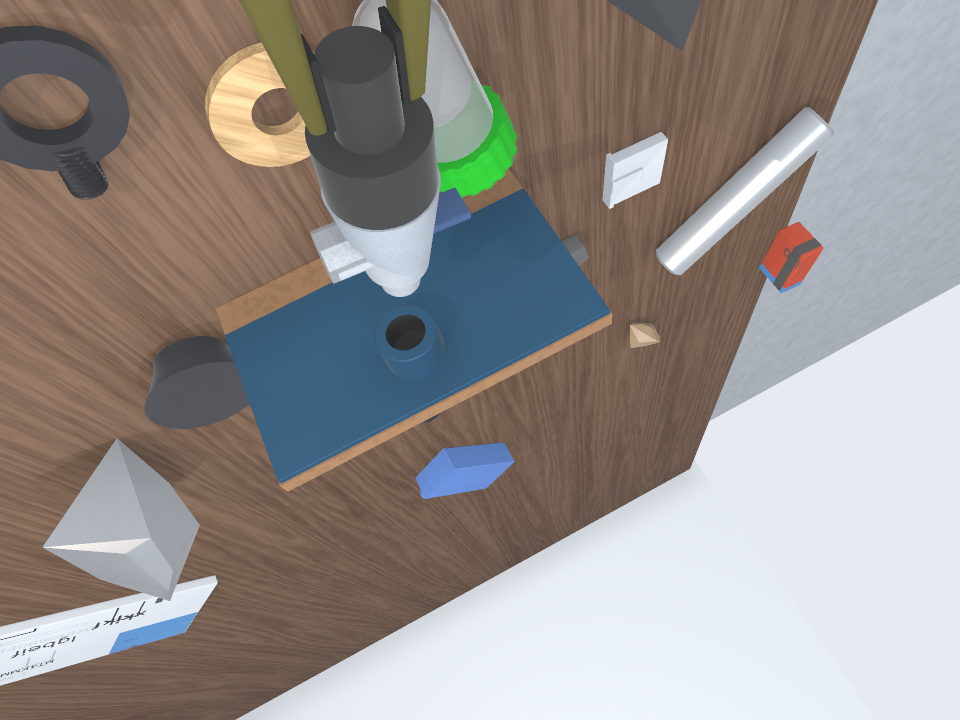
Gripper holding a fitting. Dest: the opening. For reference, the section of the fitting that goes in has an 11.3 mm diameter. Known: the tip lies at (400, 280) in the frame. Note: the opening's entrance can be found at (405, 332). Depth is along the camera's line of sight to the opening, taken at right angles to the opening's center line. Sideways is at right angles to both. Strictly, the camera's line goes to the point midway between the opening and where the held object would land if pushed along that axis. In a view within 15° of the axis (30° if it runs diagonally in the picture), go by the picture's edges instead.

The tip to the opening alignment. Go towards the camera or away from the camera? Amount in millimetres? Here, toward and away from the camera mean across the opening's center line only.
0.2 mm towards
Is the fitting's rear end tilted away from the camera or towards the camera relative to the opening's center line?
towards
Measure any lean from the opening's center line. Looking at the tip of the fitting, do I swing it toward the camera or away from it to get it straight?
Toward
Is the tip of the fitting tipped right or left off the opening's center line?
left
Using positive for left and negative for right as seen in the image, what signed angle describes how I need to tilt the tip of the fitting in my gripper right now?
-6°
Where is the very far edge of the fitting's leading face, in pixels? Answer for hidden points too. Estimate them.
(393, 265)
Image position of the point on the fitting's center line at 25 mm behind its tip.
(390, 228)
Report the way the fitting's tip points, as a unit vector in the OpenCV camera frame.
[0.00, 0.41, 0.91]
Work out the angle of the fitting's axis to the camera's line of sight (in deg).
31
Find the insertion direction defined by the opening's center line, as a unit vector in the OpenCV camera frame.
[0.14, 0.44, 0.89]
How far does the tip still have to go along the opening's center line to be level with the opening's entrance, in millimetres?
25.9 mm
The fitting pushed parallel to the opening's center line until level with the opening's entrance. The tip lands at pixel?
(420, 324)
